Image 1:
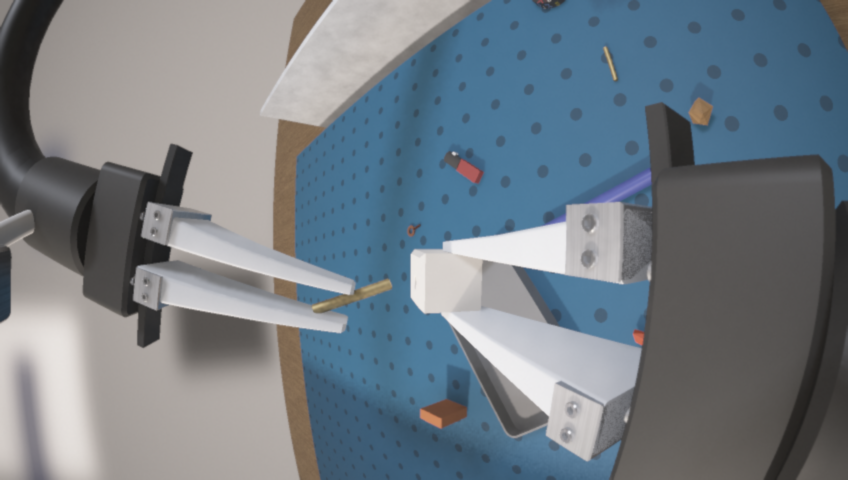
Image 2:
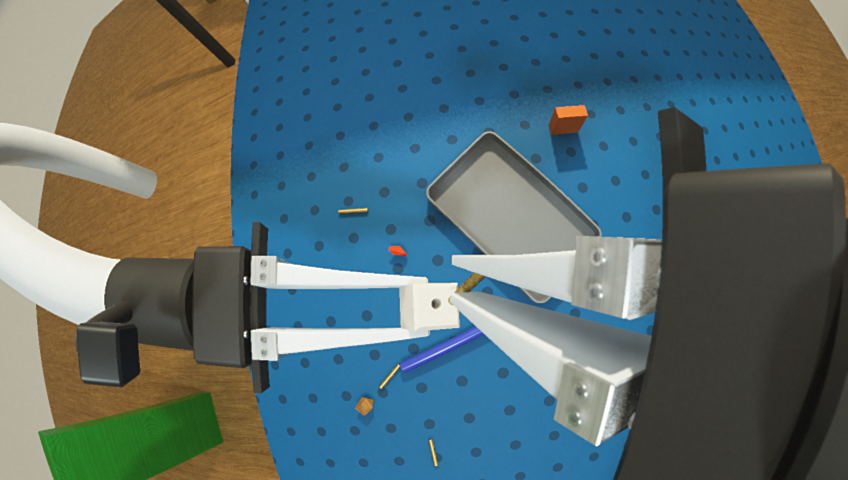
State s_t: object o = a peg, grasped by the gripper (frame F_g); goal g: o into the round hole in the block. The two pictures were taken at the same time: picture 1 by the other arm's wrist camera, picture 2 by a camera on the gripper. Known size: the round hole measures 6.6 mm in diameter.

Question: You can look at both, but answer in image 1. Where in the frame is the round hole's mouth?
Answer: (415, 282)
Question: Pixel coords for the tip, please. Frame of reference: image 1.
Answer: (390, 283)
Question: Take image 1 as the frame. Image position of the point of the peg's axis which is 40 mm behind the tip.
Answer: (316, 309)
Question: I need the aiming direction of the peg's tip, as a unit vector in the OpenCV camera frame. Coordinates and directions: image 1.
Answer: [0.93, -0.32, 0.21]
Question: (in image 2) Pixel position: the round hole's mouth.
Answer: (436, 304)
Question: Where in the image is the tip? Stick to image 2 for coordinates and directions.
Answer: (452, 301)
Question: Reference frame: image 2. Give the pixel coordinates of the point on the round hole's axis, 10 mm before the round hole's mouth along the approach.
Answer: (443, 303)
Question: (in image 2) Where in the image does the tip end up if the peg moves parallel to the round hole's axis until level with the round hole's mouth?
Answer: (443, 301)
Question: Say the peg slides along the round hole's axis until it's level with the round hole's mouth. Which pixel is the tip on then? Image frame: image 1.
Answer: (413, 283)
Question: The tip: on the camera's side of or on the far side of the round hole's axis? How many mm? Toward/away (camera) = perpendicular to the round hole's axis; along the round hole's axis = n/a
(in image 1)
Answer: Far side, 5 mm
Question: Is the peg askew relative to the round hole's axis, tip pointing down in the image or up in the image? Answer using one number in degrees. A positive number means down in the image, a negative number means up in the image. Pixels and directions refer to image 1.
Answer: -19
